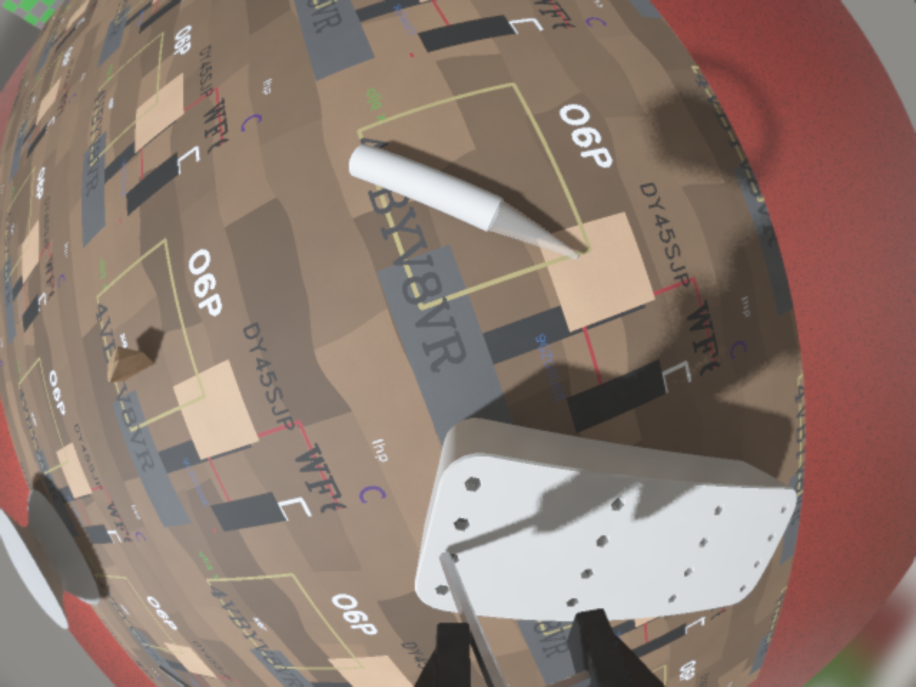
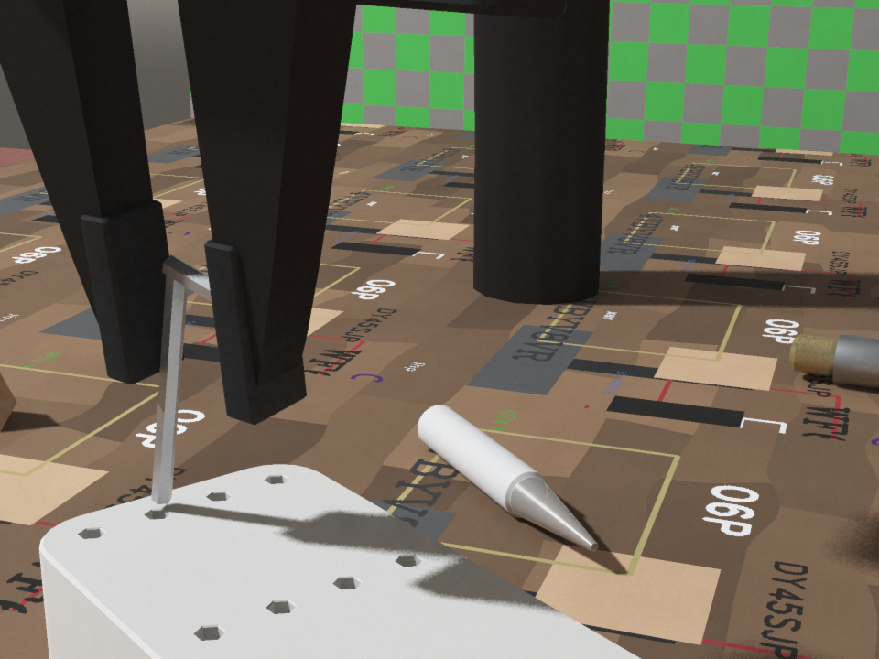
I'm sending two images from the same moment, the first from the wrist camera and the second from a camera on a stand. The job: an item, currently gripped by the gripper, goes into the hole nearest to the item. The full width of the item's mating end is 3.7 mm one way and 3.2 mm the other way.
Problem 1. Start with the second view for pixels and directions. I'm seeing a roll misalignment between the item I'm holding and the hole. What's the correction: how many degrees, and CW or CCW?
14° CW
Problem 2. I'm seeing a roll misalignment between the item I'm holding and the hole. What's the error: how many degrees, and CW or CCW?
14° CCW
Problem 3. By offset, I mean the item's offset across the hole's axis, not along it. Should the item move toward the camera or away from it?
toward
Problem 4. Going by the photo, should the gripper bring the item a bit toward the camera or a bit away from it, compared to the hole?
A bit toward the camera, 3.0 mm.
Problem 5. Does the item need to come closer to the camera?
Yes.
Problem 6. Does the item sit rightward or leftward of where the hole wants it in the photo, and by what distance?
Rightward, 0.8 mm
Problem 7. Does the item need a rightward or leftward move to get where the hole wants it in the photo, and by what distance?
Leftward, 0.8 mm
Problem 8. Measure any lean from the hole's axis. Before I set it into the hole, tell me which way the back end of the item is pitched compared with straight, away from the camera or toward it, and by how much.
Toward the camera by 15°
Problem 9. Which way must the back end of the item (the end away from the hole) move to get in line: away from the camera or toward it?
Away from the camera
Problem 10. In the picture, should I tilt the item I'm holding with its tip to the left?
No
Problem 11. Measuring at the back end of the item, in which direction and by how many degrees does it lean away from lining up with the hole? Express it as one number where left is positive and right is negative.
-6°
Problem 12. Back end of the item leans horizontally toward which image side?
Right
